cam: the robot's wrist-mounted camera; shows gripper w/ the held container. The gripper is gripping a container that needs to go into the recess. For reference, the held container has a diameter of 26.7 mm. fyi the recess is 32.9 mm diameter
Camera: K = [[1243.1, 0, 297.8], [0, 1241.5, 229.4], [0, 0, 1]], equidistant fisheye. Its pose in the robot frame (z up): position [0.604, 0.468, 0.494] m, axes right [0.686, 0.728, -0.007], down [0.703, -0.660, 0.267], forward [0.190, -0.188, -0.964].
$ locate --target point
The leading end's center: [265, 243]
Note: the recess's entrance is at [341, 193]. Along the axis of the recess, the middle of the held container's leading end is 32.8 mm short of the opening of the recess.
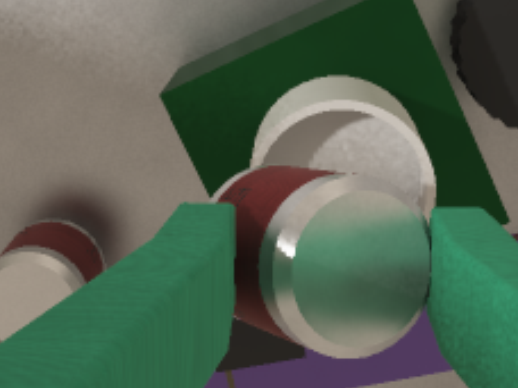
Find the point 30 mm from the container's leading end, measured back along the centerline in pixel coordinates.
[350, 266]

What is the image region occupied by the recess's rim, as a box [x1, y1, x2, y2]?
[256, 109, 426, 274]

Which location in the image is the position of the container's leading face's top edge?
[261, 176]

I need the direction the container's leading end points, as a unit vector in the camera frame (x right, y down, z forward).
[-0.43, -0.10, 0.90]

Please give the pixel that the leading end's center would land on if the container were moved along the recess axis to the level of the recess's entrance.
[271, 196]

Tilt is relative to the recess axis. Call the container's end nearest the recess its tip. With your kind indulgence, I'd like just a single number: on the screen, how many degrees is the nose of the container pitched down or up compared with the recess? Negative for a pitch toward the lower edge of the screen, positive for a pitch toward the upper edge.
-8.3°

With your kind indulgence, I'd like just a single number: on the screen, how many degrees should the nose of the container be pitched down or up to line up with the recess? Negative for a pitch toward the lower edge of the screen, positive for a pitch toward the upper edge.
+8.3°

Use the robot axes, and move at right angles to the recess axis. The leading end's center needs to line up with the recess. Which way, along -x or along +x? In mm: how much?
+x, 8.8 mm

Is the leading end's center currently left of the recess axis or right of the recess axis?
Left

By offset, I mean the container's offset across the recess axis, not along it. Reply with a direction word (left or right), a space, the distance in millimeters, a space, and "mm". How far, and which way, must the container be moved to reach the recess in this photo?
right 13.5 mm

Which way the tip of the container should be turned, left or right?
It should be turned to the right.

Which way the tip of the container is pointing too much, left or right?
It points too much to the left.

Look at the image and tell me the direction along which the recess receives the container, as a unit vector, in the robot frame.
[0.00, 0.00, -1.00]

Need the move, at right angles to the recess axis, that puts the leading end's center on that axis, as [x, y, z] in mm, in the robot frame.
[8.8, 10.2, 0.0]

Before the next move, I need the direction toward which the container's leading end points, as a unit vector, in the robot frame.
[-0.20, -0.42, -0.89]
